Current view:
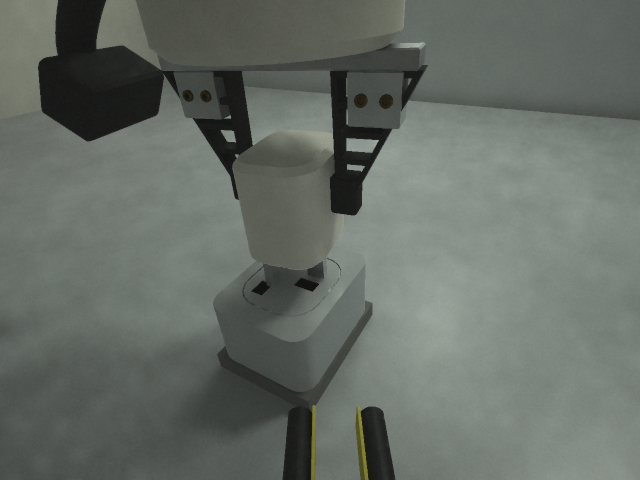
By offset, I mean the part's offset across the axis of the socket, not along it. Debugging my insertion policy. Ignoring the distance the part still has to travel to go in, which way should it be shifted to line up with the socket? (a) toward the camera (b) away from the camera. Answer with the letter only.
a
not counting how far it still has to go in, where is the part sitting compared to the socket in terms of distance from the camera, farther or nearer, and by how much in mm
farther, 3.6 mm
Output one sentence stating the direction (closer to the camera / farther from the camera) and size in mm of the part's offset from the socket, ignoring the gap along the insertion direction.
The part is 3.6 mm farther from the camera.
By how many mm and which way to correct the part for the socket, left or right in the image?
5.0 mm left
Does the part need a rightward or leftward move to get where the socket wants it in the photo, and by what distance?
Leftward, 5.0 mm
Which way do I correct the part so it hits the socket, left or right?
left
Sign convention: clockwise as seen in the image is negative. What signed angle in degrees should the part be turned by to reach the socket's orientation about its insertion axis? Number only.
-9.3
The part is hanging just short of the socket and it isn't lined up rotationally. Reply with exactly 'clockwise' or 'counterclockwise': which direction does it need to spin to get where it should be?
clockwise
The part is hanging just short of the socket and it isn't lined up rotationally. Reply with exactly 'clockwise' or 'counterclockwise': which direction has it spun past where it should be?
counterclockwise
